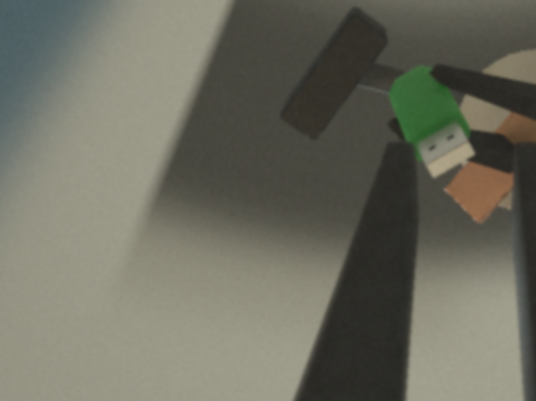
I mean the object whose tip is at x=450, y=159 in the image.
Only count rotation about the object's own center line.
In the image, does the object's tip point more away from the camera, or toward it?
Toward
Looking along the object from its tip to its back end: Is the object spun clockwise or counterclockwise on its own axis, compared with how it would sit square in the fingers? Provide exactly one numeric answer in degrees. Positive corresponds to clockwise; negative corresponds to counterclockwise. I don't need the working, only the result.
22
